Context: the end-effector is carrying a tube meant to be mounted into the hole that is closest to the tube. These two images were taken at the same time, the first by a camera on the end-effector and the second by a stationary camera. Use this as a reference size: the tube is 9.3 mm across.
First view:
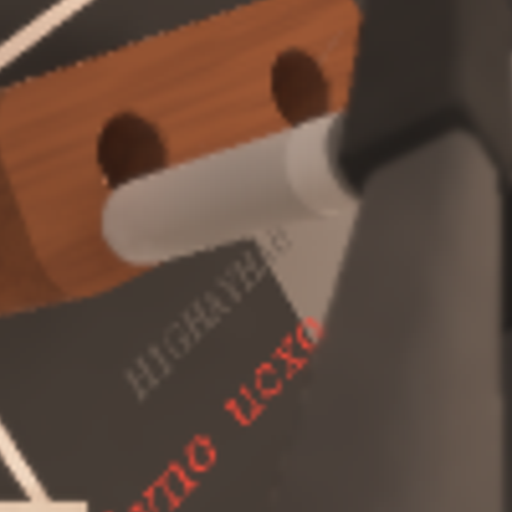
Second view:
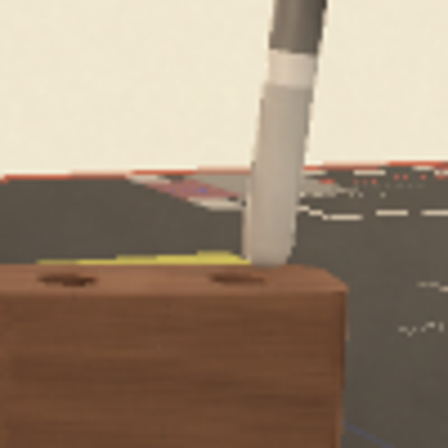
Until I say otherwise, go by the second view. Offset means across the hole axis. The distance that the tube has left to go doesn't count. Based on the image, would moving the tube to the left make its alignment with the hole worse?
No
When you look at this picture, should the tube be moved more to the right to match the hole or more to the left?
left
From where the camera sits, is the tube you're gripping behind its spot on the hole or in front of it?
Behind
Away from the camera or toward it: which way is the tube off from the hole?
away
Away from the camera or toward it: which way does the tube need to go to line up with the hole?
toward
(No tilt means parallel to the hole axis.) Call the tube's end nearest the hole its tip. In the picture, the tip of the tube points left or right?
left
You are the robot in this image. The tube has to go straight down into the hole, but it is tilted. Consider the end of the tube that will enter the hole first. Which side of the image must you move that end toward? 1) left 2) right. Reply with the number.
2
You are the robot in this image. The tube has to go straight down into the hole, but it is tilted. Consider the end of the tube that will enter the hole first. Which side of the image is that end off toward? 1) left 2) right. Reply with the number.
1
